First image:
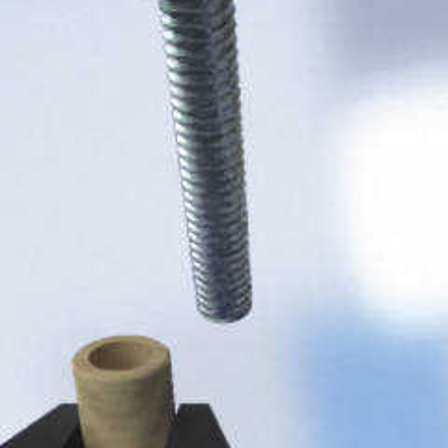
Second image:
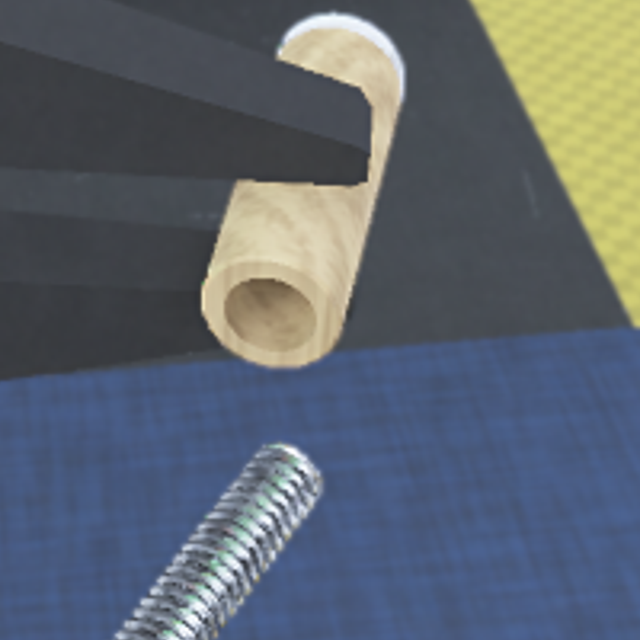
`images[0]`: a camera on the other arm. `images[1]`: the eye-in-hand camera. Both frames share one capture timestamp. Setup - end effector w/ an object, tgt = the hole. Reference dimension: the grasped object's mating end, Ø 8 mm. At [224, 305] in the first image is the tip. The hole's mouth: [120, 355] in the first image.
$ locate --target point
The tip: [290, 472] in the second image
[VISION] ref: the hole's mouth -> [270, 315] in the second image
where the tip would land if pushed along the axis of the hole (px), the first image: [226, 342]
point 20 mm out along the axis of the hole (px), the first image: [103, 214]
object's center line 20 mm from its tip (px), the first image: [213, 182]
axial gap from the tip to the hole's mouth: 5.7 mm
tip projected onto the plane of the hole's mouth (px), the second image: [302, 429]
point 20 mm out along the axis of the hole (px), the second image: [223, 478]
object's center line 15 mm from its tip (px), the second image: [213, 574]
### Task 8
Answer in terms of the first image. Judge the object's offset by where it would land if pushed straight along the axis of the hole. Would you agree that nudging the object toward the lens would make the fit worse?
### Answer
No
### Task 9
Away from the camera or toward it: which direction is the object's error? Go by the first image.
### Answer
Away from the camera.
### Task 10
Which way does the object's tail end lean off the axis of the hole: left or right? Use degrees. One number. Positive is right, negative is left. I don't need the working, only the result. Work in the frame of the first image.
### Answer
-3
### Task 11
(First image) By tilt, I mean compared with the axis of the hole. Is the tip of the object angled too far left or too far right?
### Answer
Too far right
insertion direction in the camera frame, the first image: [0.00, 0.83, 0.55]
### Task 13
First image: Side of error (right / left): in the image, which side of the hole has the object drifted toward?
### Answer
Right
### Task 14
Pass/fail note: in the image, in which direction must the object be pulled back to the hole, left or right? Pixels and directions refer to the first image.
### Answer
Left
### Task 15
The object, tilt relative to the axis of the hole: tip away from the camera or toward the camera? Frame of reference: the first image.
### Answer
away
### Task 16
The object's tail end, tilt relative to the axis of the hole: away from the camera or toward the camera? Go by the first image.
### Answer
toward
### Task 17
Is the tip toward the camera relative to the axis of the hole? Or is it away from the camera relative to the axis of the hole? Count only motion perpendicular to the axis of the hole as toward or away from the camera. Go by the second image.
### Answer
away
